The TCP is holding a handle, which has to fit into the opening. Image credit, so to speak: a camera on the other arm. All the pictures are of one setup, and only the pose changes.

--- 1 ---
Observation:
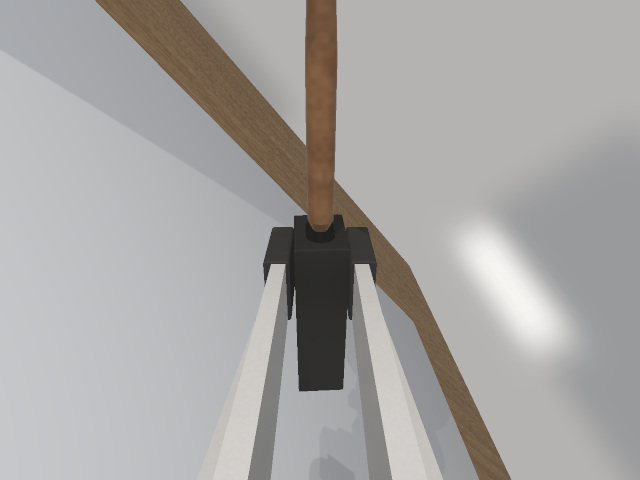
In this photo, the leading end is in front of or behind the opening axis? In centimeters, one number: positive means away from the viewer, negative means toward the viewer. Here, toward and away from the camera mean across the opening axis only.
0.00
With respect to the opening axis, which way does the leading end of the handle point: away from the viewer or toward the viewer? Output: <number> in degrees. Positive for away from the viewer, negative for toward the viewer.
0
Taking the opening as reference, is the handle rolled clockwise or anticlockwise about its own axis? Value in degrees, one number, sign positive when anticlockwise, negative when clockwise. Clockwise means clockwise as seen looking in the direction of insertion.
0
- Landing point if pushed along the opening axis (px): [319, 230]
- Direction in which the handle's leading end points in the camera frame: [0.00, 0.86, 0.51]

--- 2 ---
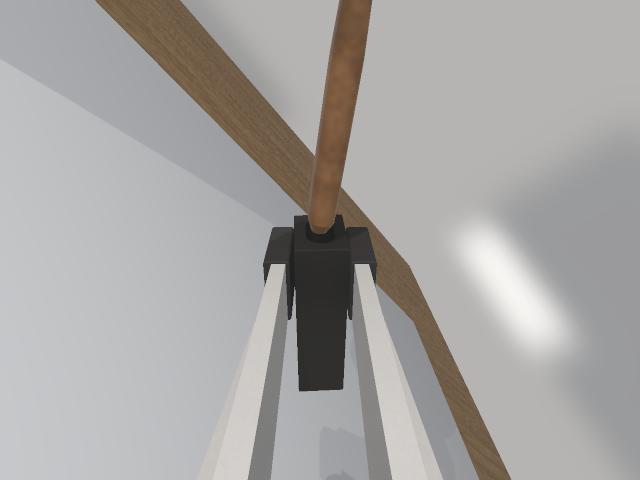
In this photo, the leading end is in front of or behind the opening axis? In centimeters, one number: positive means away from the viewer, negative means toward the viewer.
-0.27
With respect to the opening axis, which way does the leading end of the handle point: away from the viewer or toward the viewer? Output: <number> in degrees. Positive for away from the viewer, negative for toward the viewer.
0
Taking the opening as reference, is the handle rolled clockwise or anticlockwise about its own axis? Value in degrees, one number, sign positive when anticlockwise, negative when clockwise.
0
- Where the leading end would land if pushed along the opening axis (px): [318, 234]
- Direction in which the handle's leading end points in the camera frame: [-0.14, 0.85, 0.50]
